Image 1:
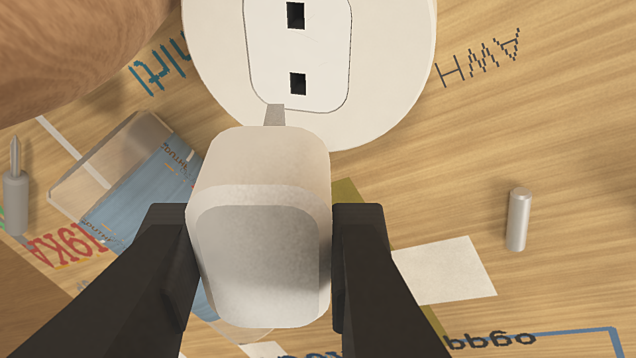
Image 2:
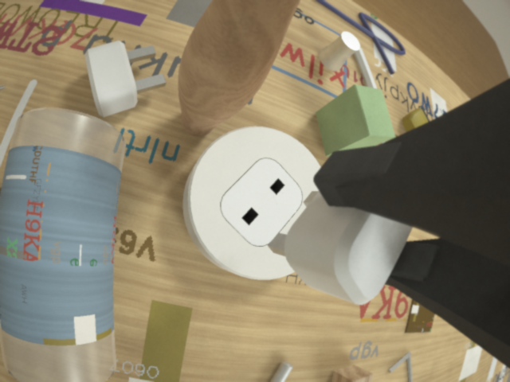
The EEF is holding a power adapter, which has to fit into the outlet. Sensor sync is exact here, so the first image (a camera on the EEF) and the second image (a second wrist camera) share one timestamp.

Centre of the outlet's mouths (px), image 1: (296, 51)
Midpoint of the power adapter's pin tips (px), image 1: (279, 151)
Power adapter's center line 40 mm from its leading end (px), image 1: (263, 272)
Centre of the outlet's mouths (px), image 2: (264, 200)
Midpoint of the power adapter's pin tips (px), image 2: (292, 220)
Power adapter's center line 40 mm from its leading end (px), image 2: (386, 232)
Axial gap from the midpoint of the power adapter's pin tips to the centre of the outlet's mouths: 37.0 mm
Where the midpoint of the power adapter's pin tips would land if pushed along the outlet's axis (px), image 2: (256, 225)
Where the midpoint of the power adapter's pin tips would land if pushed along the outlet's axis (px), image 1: (314, 89)

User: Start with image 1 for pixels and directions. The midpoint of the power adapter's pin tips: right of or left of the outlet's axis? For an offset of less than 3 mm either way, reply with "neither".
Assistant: Right

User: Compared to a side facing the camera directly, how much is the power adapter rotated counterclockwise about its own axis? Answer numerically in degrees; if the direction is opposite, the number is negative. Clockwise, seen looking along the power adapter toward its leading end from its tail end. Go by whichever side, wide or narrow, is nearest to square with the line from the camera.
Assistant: 10

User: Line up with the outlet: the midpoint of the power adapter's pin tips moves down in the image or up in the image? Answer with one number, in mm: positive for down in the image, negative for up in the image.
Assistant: -12.3

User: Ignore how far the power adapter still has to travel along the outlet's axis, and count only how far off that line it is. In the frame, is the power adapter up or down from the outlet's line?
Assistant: It's down from the line in the frame.

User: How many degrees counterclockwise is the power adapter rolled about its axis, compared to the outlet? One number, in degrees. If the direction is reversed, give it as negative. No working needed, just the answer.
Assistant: 0

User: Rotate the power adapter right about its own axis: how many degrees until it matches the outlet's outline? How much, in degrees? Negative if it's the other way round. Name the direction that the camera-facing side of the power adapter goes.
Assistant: 0

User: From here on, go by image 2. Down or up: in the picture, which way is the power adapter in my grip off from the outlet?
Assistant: down

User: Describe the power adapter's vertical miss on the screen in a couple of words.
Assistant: Too far down
